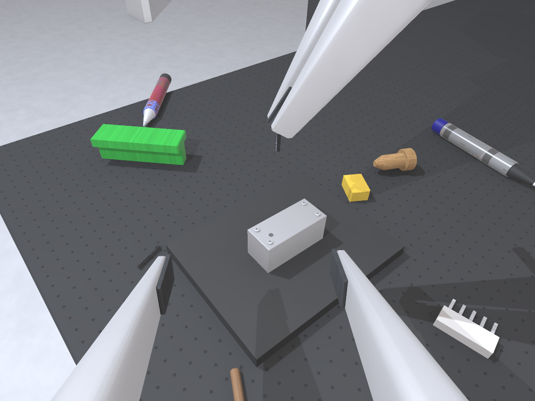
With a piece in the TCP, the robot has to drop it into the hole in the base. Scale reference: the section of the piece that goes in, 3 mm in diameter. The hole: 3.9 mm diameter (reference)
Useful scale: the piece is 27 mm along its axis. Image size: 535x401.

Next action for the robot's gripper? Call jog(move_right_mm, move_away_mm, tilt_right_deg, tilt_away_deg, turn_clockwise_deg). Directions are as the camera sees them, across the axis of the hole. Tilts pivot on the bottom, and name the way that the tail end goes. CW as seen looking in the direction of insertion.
jog(-2.0, -0.5, 0, 2, 0)
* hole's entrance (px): [271, 234]
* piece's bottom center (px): [277, 150]
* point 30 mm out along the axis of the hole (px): [272, 207]
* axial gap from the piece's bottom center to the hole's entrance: 81 mm
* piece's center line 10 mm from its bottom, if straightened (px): [278, 137]
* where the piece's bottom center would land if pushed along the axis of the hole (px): [273, 234]
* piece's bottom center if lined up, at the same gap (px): [274, 151]
